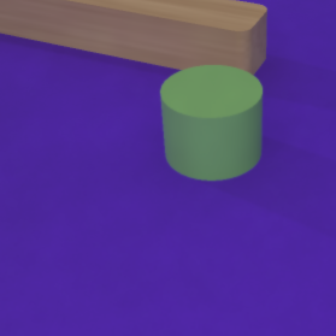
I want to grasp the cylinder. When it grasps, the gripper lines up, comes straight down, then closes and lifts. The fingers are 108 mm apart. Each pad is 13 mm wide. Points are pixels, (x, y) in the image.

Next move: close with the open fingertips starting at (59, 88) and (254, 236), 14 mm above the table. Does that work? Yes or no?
No
